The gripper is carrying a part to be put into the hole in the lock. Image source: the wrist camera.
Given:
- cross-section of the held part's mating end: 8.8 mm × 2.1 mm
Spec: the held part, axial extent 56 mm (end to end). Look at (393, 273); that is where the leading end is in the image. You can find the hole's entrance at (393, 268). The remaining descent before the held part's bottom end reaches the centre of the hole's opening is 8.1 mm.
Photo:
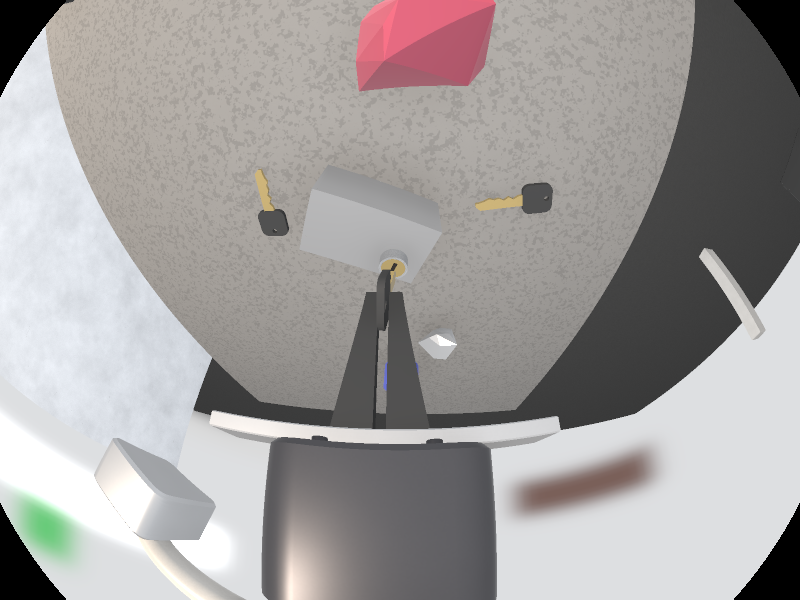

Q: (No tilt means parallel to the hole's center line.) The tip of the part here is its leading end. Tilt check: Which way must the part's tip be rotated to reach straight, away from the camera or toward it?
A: The tip must be rotated 28.9° toward the camera.

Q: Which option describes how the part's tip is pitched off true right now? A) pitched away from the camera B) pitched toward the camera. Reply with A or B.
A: A

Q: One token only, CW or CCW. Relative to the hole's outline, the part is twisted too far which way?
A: CCW

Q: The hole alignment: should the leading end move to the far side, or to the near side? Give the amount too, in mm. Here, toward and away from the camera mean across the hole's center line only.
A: Far side, 3.3 mm

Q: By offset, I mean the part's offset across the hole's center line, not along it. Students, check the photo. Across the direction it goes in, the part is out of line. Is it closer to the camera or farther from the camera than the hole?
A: Closer

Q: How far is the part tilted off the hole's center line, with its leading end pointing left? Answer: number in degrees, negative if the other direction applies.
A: -4.4

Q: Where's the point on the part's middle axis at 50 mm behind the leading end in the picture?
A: (382, 303)

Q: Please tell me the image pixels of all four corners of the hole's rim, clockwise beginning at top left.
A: (393, 262), (397, 263), (392, 274), (388, 272)

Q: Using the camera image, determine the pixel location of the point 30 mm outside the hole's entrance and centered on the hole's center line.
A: (390, 306)

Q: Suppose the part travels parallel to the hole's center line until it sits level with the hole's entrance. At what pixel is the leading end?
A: (394, 264)

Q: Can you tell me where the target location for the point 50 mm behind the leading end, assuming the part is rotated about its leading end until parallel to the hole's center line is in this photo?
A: (388, 348)

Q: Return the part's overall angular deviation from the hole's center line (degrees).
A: 29.2 degrees
